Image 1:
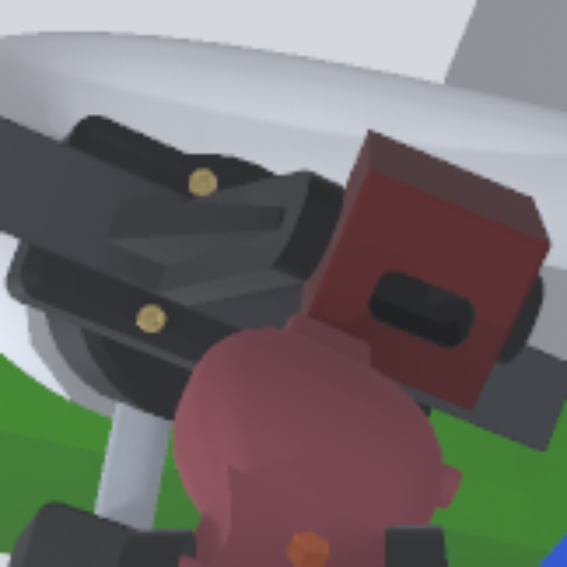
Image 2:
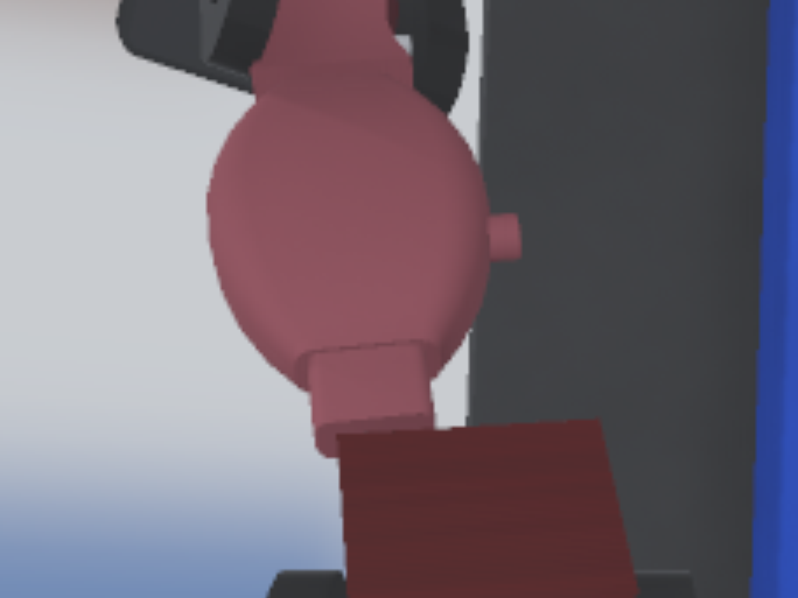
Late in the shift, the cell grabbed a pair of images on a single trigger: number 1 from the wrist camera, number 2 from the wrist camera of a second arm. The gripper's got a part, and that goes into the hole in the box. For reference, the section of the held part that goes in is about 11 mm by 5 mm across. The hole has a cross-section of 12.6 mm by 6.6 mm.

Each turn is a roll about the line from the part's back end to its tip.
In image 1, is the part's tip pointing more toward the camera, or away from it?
away
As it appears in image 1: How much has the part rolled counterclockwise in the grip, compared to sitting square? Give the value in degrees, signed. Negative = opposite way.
-26
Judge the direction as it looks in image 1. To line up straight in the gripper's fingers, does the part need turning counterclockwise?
yes
